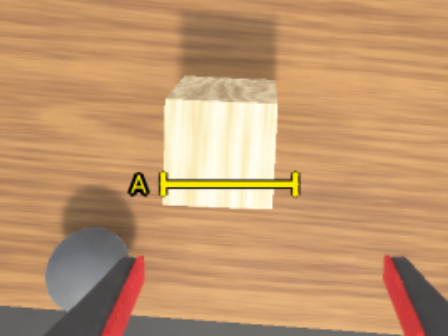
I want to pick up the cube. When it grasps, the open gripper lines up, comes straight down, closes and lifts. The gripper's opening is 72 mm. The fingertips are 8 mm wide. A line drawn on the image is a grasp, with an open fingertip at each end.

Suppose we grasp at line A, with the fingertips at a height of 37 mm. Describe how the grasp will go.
It's held firmly, and lifts cleanly.
